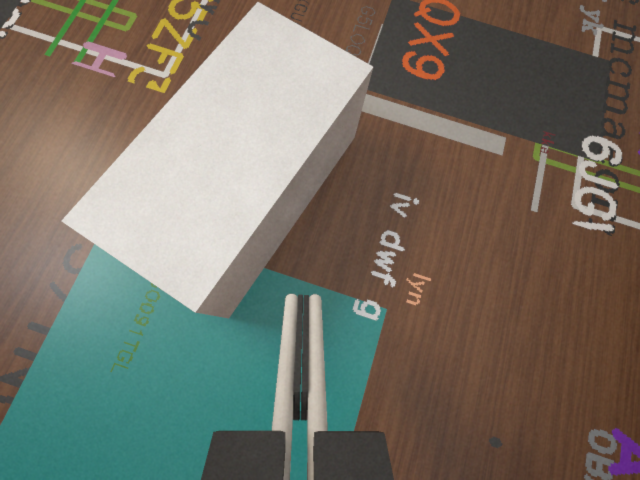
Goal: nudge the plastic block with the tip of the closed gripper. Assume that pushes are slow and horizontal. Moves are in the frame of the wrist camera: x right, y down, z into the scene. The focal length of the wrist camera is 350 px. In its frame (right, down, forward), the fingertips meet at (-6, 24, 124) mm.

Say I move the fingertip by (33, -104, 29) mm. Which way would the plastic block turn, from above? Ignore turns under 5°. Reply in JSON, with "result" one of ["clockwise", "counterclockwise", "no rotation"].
{"result": "no rotation"}

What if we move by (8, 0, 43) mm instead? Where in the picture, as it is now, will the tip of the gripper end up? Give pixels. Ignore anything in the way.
(324, 290)

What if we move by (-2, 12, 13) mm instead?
(299, 331)

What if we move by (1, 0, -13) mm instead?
(306, 314)

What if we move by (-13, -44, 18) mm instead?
(273, 189)

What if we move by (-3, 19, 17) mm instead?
(297, 347)
